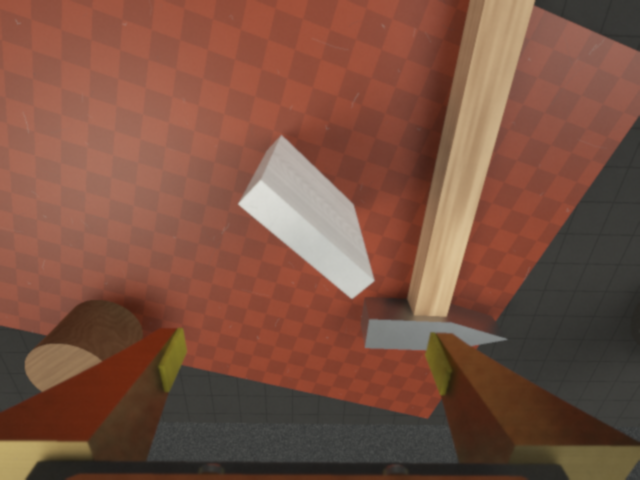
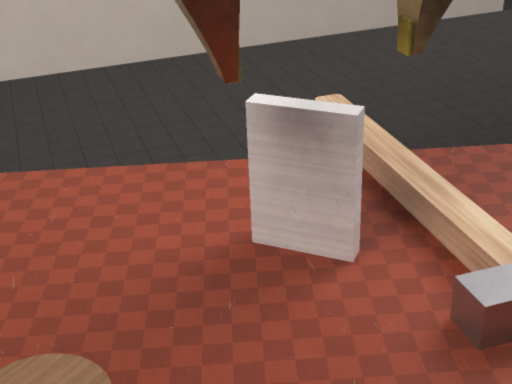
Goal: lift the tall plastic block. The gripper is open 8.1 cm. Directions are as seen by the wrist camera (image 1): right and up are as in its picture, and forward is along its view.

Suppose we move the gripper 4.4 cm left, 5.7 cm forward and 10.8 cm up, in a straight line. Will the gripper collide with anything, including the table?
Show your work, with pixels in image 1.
Path of the gripper's tip: [307, 341] to [223, 91]
Height above the table: 11.1 cm to 1.1 cm
After 9.5 cm, the body of the gripper hits the tall plastic block at [282, 198].
Answer: Yes
